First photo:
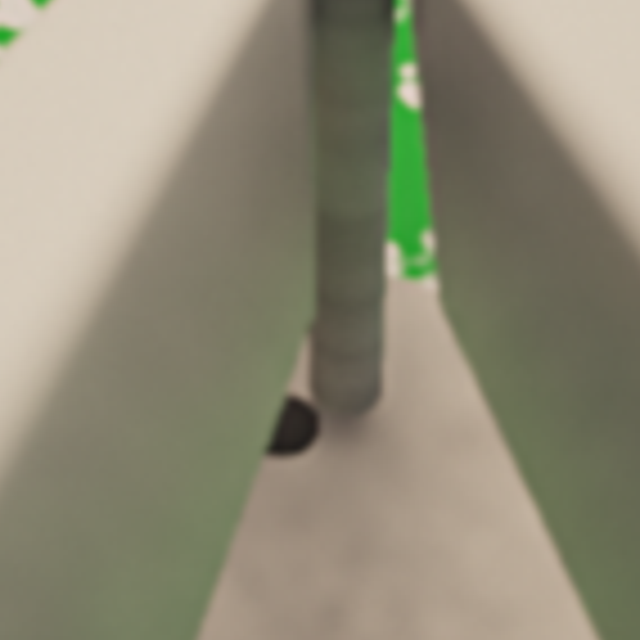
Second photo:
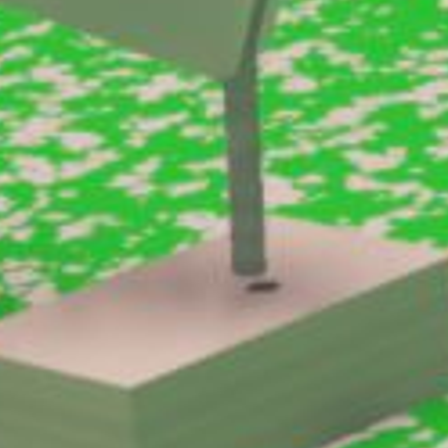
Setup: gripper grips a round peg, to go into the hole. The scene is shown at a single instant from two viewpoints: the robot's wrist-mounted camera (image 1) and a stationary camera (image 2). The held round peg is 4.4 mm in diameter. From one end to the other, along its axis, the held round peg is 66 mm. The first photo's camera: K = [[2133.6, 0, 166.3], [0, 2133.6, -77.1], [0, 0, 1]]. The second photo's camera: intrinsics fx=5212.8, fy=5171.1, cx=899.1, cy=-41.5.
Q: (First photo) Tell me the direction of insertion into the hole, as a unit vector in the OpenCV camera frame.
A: [0.10, 0.72, 0.68]
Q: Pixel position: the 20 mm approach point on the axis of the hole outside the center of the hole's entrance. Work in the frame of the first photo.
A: [260, 220]
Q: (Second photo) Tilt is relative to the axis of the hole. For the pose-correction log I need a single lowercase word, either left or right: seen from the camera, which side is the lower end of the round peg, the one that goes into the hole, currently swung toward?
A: left
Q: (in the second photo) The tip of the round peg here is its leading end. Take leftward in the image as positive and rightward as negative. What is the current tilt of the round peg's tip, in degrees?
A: 2°
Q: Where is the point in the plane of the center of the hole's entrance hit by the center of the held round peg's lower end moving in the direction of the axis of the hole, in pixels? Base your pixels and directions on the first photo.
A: [348, 421]
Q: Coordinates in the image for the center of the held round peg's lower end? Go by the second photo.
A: [249, 272]
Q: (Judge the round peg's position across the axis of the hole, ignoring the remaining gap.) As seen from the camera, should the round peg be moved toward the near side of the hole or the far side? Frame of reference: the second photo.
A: far
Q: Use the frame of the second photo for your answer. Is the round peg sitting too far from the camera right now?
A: No
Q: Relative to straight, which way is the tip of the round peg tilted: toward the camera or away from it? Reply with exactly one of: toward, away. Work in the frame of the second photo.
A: away
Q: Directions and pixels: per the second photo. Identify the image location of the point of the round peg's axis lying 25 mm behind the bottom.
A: [240, 88]
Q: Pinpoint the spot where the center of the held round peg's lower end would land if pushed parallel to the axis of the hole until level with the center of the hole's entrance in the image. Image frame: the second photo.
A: [251, 297]
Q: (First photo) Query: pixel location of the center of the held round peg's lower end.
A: [346, 390]
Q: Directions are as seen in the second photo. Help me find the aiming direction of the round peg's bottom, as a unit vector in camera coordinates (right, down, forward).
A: [0.00, 0.94, 0.33]
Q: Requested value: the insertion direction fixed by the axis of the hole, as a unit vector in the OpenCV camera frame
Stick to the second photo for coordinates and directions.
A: [0.06, 0.96, 0.26]
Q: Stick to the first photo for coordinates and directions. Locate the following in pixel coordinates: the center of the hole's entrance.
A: [283, 425]
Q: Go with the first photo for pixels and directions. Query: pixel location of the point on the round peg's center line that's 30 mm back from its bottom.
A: [353, 17]
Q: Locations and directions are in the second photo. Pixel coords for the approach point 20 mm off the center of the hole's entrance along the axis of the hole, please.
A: [249, 137]
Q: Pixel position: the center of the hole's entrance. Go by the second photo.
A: [263, 287]
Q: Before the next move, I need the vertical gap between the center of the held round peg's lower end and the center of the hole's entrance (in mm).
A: 3.3 mm
